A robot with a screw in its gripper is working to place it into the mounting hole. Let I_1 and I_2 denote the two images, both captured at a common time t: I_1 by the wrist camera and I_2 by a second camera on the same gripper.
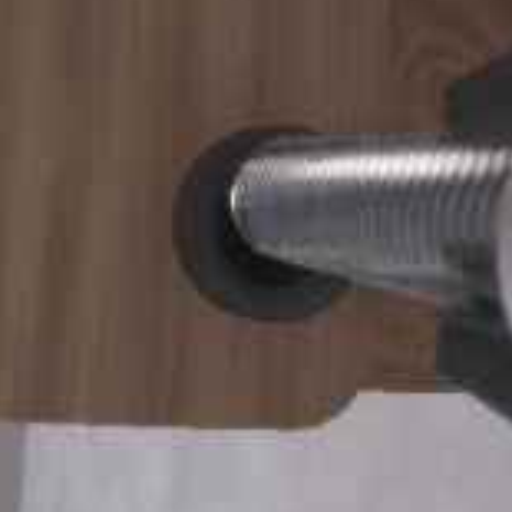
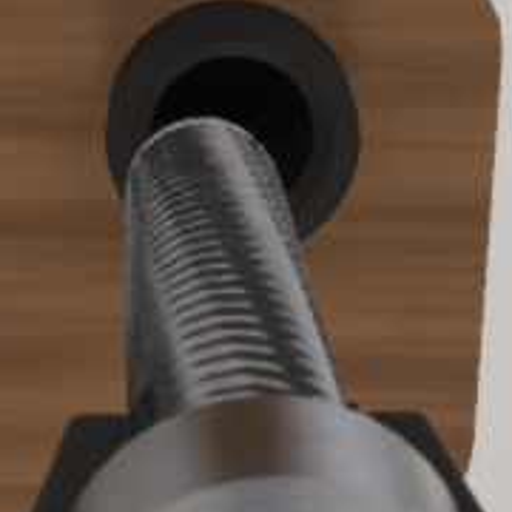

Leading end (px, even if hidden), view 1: [285, 198]
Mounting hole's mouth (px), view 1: [283, 224]
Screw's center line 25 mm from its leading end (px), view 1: [367, 208]
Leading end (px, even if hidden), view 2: [201, 188]
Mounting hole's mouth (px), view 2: [232, 140]
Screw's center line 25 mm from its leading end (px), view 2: [215, 281]
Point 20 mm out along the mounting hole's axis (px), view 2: [239, 203]
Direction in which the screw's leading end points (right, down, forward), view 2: [-0.05, -0.23, 0.97]
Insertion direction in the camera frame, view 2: [-0.01, -0.23, 0.97]
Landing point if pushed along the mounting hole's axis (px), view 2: [200, 166]
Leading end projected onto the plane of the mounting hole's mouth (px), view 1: [265, 198]
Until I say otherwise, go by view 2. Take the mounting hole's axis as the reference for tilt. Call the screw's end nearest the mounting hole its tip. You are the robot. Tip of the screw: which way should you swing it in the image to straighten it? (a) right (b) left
a
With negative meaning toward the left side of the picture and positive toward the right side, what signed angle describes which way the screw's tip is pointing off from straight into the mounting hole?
-2°
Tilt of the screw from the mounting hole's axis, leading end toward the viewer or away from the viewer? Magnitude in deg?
0°
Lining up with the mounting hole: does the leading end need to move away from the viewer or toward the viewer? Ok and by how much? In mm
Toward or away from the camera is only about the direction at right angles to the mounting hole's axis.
2.6 mm toward
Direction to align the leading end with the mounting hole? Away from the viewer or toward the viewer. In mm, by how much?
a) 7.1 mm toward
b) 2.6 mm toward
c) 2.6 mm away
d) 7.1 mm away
b
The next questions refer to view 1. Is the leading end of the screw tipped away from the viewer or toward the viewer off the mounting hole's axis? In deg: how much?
0°
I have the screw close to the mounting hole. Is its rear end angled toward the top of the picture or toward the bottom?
Bottom
